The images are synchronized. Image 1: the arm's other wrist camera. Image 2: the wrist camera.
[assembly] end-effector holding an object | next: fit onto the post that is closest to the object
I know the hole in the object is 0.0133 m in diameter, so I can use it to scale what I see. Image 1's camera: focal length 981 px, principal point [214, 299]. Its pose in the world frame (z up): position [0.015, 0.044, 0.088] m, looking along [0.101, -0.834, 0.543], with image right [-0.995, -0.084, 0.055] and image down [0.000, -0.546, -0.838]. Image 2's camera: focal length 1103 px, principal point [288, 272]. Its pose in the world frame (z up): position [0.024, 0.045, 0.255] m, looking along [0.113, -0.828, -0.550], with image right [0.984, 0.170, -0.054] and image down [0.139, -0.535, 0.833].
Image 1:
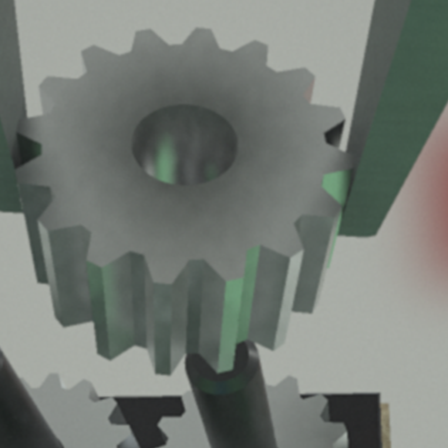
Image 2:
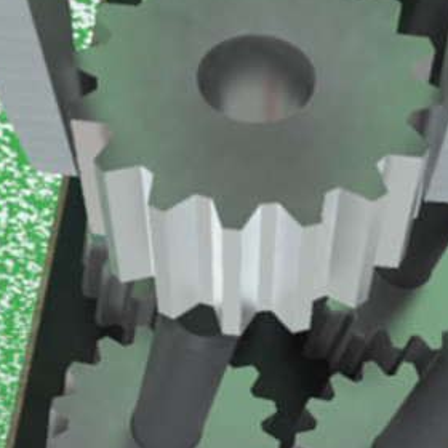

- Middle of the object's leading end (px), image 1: [182, 245]
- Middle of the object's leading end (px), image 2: [253, 193]
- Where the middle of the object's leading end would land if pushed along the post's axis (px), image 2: [213, 312]
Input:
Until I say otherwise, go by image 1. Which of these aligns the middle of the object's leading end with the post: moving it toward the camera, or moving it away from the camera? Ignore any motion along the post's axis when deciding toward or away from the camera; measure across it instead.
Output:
Toward
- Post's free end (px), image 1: [220, 356]
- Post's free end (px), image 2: [204, 308]
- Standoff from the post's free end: 30.7 mm
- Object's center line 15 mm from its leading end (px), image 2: [255, 114]
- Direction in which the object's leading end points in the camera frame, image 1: [-0.04, 0.54, 0.84]
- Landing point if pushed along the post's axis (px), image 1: [212, 354]
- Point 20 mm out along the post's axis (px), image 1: [203, 289]
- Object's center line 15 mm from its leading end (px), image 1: [184, 176]
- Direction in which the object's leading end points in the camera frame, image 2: [-0.04, 0.54, 0.84]
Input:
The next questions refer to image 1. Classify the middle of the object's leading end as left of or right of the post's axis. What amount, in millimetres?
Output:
1.2 mm left
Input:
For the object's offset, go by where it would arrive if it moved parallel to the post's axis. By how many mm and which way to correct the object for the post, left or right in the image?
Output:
1.2 mm right
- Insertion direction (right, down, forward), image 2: [-0.22, 0.53, 0.82]
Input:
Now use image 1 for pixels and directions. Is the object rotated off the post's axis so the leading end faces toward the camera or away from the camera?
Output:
Away
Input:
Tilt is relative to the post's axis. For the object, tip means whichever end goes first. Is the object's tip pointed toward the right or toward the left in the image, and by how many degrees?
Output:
Toward the left, 10°
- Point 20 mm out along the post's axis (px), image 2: [227, 235]
